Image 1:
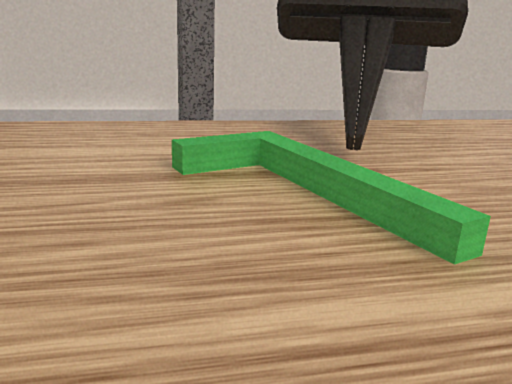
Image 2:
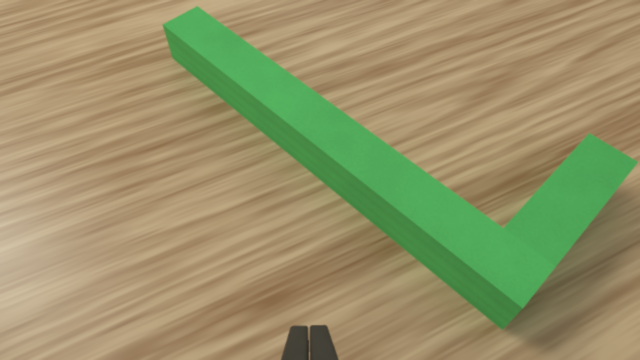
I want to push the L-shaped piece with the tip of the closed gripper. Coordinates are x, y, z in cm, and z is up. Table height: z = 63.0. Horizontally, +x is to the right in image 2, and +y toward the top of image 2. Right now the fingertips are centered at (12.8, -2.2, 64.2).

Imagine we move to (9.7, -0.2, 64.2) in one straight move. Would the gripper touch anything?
No

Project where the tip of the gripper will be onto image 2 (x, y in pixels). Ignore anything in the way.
(202, 279)

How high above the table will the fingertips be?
1.2 cm

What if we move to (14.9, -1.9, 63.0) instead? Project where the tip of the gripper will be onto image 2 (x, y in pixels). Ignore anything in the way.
(381, 351)
